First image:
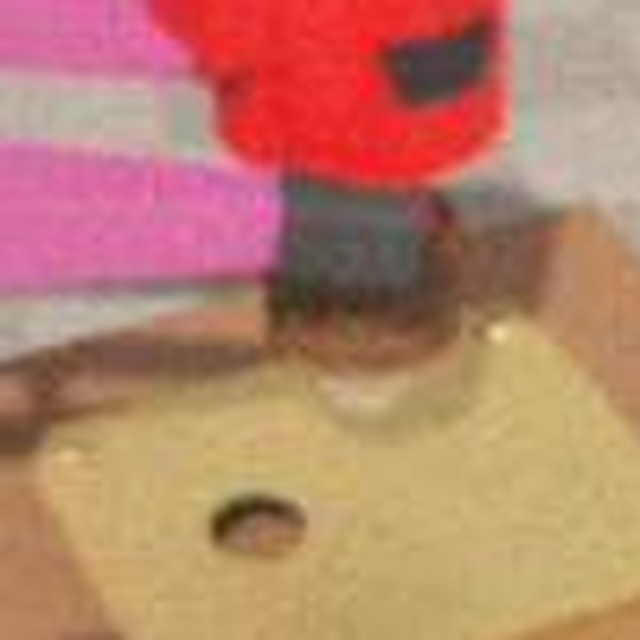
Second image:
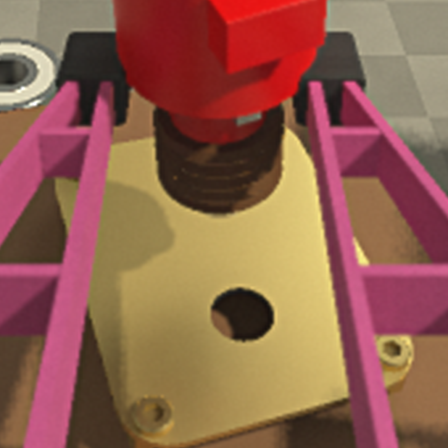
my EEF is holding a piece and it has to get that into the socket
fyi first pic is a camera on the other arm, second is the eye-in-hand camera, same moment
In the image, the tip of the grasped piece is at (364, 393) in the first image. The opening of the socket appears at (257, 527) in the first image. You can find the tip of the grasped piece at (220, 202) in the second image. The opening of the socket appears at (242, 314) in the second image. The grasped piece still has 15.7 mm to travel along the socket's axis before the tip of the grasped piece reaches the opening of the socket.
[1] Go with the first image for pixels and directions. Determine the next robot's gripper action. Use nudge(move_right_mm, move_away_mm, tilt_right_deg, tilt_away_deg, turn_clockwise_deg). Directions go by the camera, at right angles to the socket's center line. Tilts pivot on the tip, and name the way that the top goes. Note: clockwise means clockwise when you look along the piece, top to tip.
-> nudge(-12.6, -6.6, 2, -5, 0)
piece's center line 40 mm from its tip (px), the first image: (358, 91)
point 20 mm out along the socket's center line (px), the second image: (252, 244)
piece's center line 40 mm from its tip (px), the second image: (216, 37)
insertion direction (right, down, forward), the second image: [-0.06, 0.78, 0.63]
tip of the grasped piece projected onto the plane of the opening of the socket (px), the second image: (214, 256)
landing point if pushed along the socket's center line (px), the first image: (361, 491)
